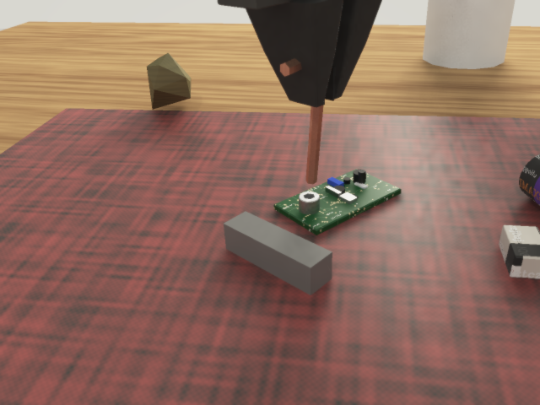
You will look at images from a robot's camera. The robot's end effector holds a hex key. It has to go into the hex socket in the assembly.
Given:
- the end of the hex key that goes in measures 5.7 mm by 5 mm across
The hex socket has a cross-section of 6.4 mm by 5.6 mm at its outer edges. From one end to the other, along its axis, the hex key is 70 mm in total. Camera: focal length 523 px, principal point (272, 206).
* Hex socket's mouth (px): (309, 196)
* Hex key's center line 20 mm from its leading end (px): (313, 148)
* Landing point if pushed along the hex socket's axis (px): (311, 197)
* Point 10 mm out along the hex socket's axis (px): (309, 179)
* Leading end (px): (311, 181)

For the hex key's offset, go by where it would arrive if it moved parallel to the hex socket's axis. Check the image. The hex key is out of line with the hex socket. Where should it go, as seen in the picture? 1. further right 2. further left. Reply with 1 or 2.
2

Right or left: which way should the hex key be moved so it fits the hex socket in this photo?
left
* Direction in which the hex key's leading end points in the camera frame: [-0.02, 0.78, 0.62]

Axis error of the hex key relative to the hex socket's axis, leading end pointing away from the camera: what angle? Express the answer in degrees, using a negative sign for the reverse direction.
8

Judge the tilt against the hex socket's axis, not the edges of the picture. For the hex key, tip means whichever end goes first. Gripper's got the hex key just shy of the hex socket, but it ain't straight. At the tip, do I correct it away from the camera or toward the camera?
Toward
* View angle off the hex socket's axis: 60°

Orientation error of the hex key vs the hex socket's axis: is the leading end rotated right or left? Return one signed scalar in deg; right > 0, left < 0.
-4

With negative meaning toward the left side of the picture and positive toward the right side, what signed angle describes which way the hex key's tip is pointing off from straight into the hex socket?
-4°

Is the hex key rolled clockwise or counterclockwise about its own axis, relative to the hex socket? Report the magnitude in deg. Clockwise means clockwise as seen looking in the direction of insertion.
Can't tell exactly from this view: somewhere between 13° clockwise and 28° counterclockwise. A closer look or another angle would help.
